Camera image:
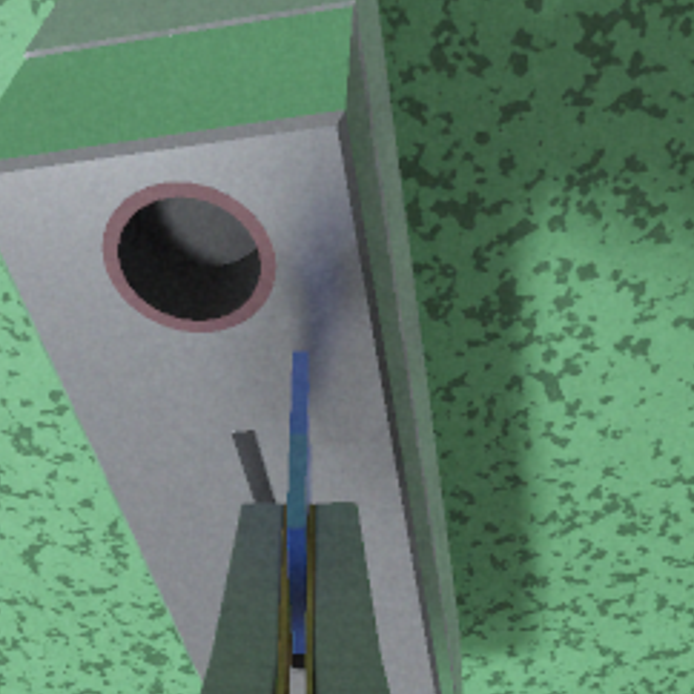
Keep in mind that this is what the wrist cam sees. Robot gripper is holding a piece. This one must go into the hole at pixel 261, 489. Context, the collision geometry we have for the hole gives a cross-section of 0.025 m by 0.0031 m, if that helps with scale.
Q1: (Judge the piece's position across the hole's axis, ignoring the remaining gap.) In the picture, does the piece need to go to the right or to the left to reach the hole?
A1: It needs to go to the left.
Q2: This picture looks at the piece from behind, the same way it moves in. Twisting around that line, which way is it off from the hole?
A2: Clockwise.
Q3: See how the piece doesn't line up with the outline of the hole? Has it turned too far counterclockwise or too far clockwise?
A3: clockwise
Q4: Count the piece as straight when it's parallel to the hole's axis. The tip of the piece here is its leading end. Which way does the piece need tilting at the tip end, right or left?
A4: Right
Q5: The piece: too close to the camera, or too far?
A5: Too close
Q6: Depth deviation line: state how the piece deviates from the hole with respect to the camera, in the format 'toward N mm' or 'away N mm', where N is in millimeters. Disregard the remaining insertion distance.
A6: toward 23.0 mm
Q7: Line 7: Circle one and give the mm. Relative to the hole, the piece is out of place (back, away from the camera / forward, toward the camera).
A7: Forward, toward the camera, 23.0 mm
